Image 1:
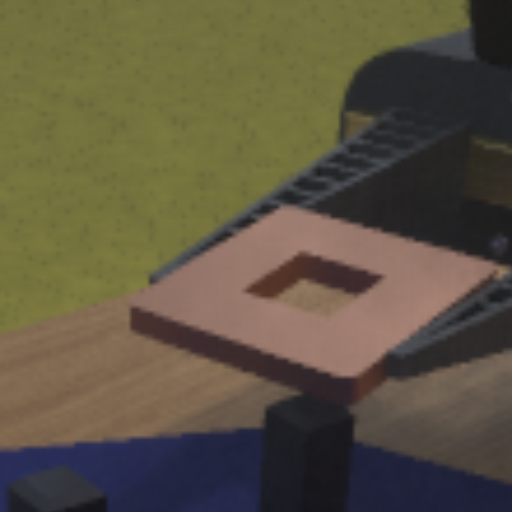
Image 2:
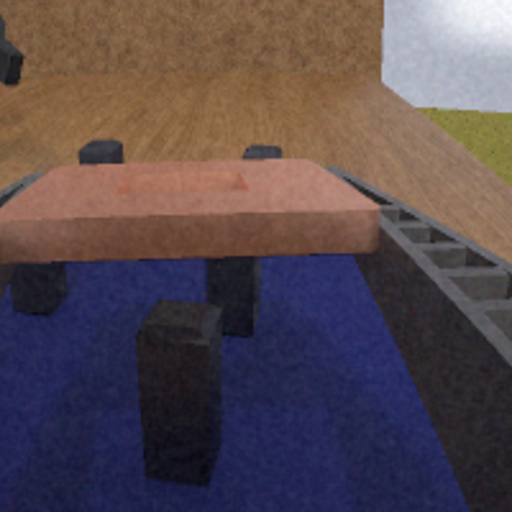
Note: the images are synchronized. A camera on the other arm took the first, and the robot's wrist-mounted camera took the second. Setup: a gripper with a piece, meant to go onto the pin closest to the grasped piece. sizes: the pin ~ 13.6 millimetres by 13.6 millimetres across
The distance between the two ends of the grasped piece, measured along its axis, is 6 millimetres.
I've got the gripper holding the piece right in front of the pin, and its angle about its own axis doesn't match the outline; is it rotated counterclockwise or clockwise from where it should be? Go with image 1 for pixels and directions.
It's rotated 14° counterclockwise from where it should be.
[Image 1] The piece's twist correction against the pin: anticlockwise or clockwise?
The twist correction is clockwise.
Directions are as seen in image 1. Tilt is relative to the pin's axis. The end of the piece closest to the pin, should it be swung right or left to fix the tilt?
It should be swung left.
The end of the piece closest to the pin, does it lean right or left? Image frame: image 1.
It leans right.
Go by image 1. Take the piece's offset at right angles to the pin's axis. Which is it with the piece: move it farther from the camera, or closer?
Move it closer to the camera, 1 mm.
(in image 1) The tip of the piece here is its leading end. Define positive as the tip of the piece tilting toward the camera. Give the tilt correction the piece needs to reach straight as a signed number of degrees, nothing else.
7
